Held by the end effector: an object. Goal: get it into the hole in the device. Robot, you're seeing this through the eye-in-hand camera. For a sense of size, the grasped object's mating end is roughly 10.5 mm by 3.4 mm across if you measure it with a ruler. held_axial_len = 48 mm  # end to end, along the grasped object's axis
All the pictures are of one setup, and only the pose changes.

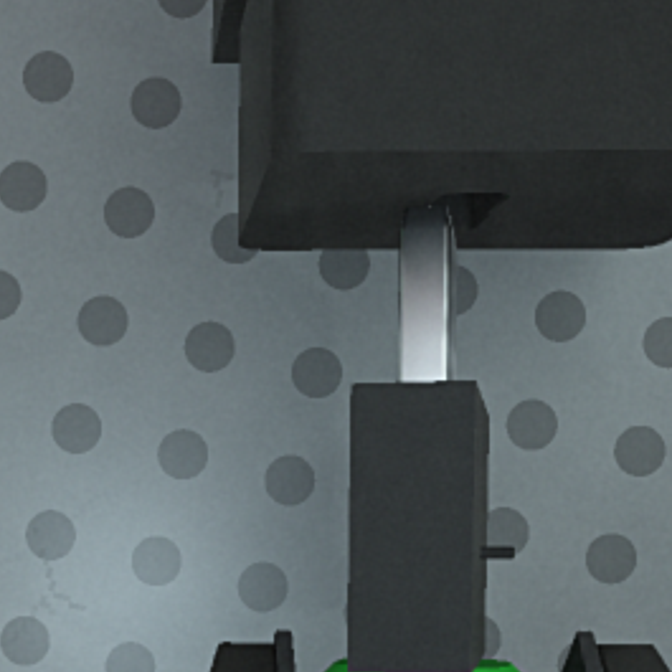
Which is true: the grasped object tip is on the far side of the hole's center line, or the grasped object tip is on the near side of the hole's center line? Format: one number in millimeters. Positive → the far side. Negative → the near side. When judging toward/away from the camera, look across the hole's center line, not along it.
-1.6

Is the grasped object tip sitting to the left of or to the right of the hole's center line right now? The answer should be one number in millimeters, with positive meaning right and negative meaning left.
-2.0
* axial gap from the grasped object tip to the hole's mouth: 0.7 mm

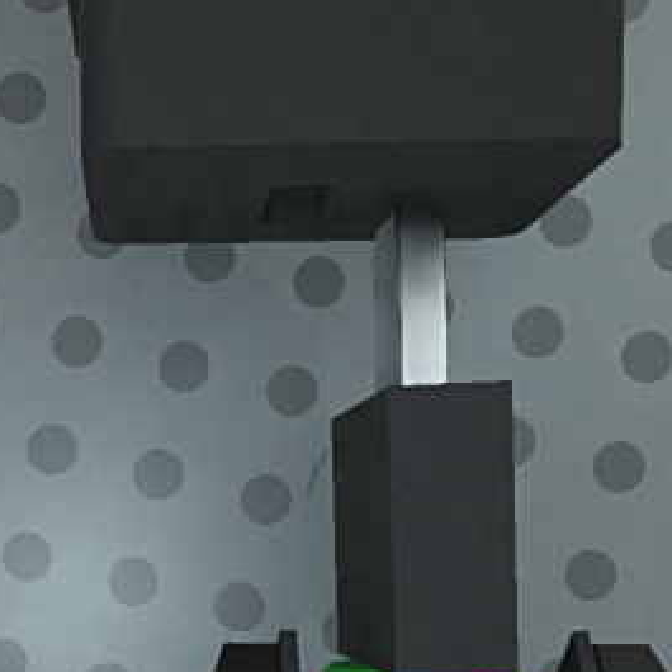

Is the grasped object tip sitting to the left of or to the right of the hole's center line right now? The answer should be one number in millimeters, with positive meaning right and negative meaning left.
7.8
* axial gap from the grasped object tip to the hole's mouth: 1.3 mm

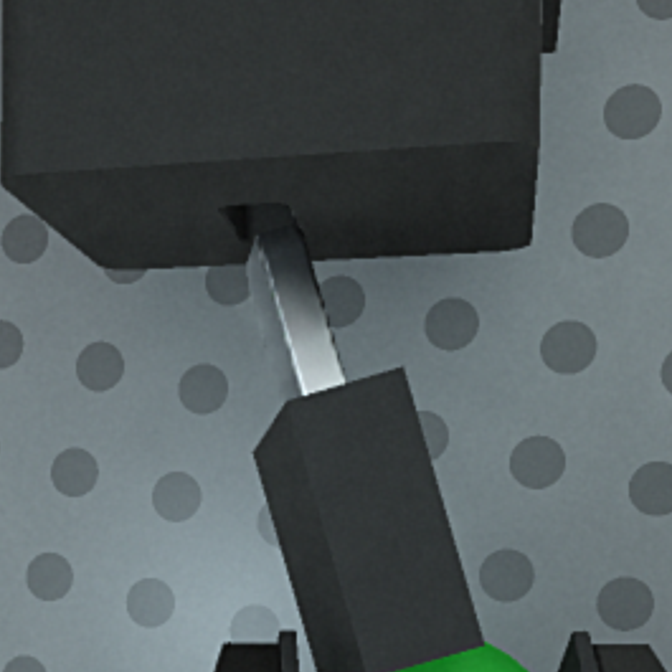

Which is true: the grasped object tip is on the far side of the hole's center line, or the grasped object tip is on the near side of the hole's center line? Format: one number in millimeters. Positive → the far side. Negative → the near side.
2.4

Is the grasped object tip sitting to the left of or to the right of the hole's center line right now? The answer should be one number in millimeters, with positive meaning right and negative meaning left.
0.5
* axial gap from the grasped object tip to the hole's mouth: 1.0 mm

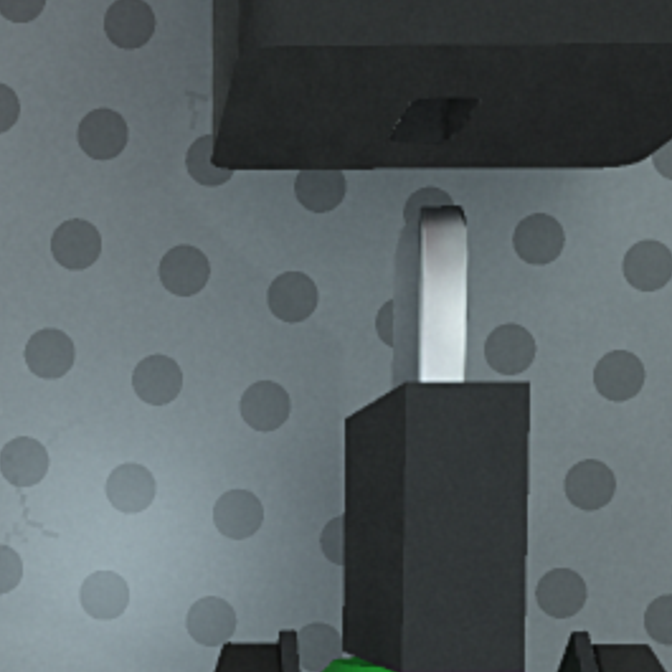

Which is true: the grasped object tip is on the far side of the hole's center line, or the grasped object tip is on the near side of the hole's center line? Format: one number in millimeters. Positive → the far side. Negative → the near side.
0.0

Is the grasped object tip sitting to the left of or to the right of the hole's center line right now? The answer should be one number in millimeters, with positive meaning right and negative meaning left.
0.0
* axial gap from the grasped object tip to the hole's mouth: 6.9 mm

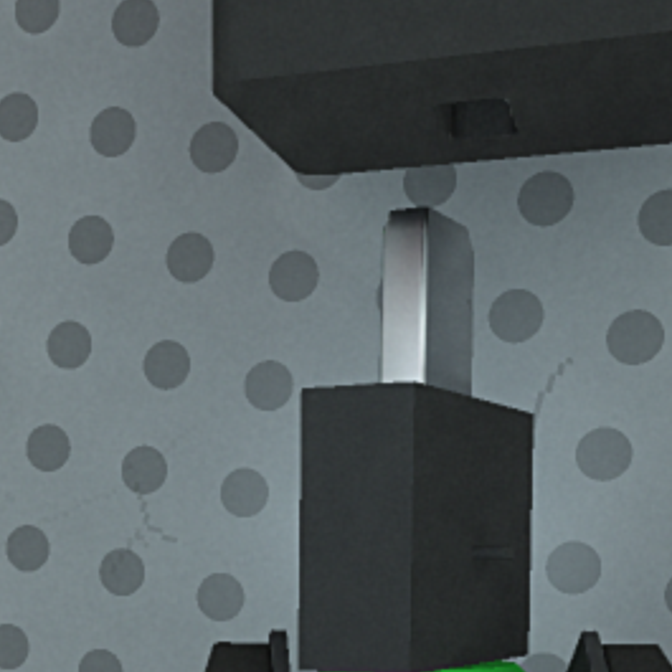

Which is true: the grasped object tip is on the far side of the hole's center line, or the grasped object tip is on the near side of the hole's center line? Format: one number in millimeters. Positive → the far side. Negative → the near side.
2.3

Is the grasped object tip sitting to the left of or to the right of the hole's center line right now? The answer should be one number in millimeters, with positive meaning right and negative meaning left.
-3.3
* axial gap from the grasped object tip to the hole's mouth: 6.2 mm

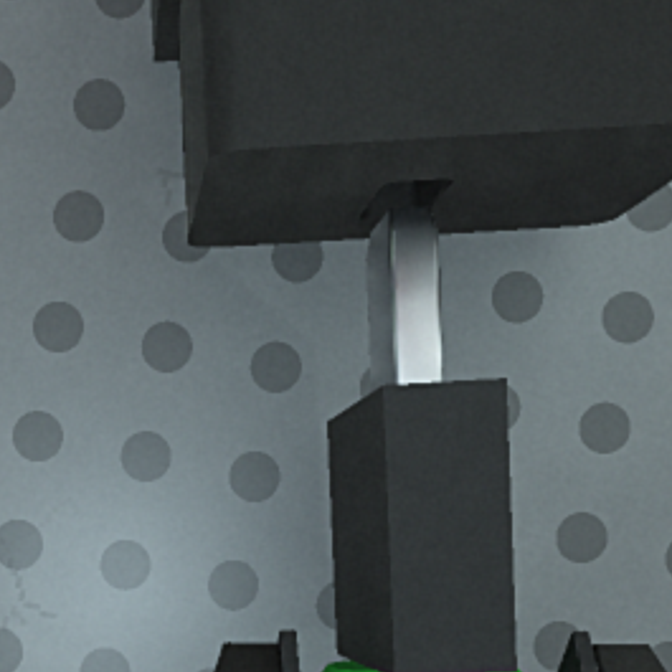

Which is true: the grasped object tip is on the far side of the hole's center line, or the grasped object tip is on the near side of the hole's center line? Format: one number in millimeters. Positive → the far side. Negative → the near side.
-0.4

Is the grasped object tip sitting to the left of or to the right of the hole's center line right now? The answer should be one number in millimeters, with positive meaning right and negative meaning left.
-0.4
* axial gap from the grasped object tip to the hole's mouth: 1.5 mm
